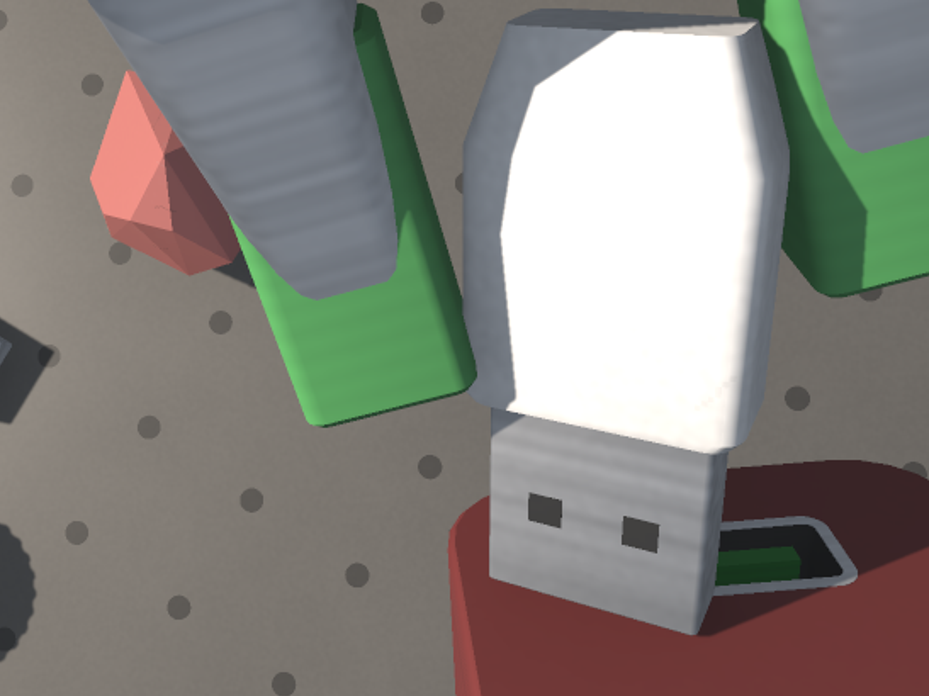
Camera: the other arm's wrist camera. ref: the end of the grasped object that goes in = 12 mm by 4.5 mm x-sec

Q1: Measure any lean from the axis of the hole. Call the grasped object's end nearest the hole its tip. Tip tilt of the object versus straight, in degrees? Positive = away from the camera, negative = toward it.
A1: -1.7°

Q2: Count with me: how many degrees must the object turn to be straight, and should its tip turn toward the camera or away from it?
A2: 1.7 degrees, away from the camera.

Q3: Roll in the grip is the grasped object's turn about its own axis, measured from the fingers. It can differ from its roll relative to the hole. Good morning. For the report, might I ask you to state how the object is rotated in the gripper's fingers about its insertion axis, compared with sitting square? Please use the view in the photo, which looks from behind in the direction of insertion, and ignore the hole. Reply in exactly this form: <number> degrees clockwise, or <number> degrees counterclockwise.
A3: 26.3 degrees clockwise

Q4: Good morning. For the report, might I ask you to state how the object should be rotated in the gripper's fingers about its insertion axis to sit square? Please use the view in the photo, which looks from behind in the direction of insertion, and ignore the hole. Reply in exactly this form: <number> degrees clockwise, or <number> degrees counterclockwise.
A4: 26.3 degrees counterclockwise

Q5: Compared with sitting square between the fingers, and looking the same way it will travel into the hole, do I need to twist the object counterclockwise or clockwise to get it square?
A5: counterclockwise

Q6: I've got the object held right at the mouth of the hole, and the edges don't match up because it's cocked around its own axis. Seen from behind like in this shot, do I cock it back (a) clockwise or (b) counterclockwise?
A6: b

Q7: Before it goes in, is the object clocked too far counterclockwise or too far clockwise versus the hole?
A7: clockwise

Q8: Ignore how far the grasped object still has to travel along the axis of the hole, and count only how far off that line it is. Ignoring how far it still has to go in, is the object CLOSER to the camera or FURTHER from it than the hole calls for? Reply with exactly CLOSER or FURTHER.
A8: CLOSER

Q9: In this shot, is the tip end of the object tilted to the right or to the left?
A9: It's tilted to the left.

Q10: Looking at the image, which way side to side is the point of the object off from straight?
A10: Left

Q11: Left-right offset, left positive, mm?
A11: 6.8 mm

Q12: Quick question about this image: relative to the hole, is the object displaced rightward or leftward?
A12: It's displaced leftward.

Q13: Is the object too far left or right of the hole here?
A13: left
